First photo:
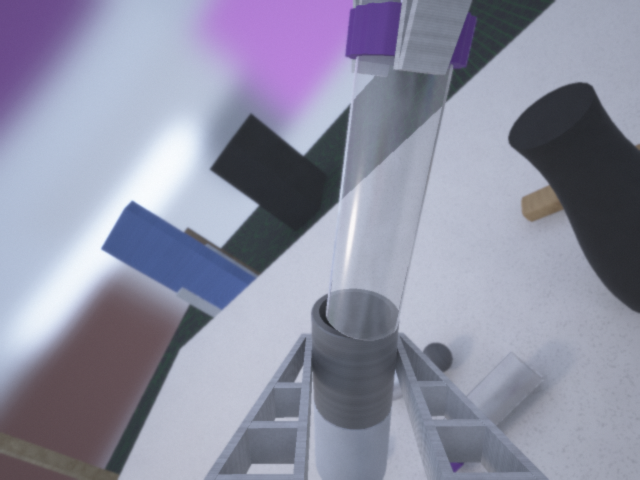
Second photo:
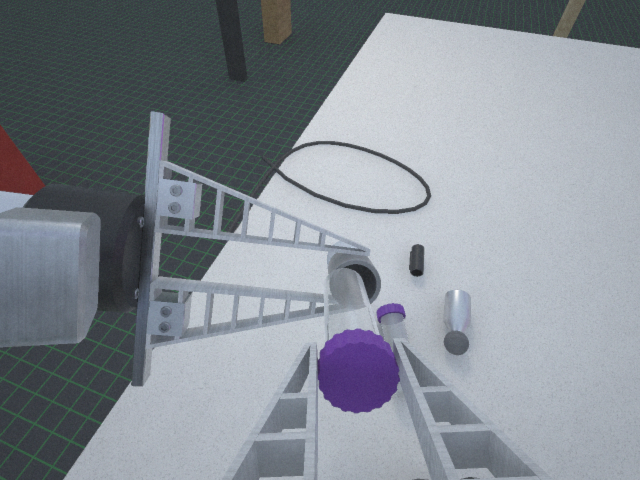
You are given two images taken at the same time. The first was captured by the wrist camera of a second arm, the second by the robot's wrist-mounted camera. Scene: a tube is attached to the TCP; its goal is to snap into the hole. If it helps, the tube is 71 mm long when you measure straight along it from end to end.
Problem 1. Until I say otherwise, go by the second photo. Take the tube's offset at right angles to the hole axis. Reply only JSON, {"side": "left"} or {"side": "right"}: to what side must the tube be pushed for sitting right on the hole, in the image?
{"side": "right"}
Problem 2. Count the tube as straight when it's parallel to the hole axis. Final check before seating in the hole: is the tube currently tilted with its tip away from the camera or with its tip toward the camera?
It is tilted with its tip 6° toward the camera.
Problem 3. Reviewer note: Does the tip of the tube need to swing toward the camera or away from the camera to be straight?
The tip needs to swing 6° away from the camera.
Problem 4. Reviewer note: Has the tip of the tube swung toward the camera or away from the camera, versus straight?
The tip has swung 6° toward the camera.
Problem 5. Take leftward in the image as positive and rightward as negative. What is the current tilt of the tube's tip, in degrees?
-2°
